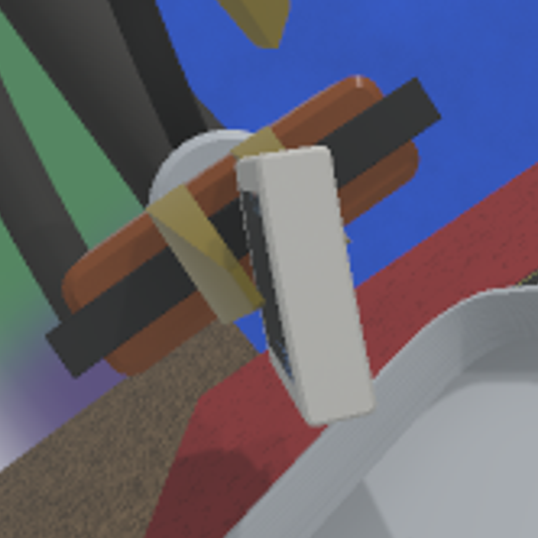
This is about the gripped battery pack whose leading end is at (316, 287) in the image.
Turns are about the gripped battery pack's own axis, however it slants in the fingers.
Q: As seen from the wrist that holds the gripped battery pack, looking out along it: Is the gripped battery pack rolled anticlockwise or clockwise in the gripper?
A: anticlockwise
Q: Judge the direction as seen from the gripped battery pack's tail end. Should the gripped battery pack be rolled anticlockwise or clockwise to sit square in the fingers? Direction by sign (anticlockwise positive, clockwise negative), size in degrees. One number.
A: -25
